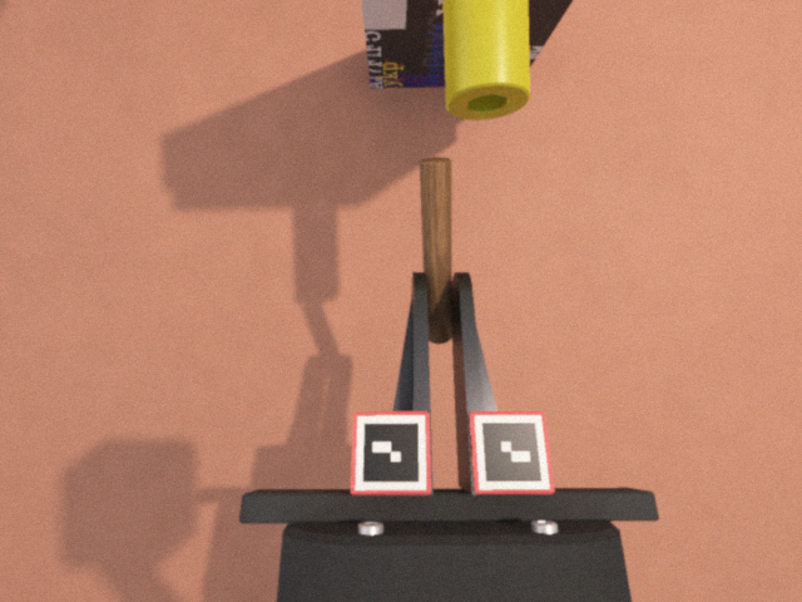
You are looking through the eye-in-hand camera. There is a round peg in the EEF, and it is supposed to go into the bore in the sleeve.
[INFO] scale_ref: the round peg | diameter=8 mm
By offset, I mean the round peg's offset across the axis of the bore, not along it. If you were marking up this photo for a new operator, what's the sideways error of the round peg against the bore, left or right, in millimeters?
Left, 12.1 mm
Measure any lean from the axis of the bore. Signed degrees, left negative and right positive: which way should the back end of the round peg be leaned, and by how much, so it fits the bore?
+2°
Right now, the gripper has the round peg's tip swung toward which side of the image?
Right
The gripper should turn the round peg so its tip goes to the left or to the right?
So the tip goes to the left.
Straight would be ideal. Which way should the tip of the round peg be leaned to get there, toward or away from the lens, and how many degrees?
Away from the lens, 26°
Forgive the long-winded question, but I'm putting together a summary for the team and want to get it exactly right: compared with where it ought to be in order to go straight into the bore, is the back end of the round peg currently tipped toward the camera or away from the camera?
Away
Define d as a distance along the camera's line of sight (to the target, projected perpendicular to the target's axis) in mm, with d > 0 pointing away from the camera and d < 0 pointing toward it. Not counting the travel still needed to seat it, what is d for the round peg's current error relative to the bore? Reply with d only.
12.0
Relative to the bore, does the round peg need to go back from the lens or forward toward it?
Forward toward the lens, 12.0 mm.
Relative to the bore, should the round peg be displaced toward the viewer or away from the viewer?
Toward the viewer
